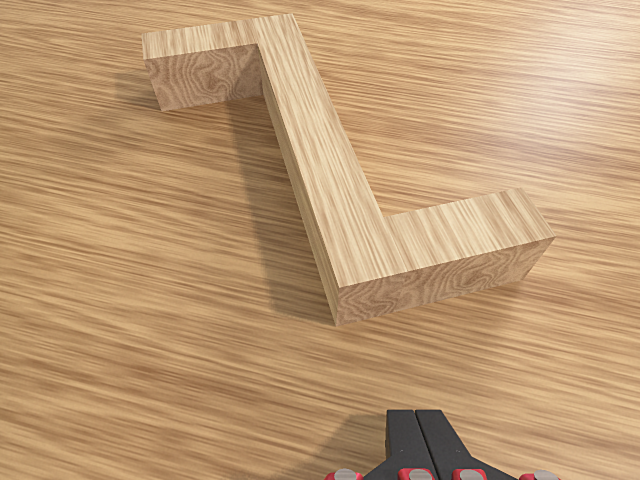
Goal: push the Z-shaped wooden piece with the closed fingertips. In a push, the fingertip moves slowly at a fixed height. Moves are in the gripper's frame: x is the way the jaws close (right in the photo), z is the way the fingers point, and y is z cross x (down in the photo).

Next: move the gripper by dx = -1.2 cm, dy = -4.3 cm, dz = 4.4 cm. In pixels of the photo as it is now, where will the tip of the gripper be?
(358, 239)

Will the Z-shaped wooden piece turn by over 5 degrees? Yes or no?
No

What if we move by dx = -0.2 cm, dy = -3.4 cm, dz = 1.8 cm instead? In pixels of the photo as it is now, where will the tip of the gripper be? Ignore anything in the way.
(398, 287)

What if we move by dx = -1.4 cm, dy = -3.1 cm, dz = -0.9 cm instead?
(368, 333)
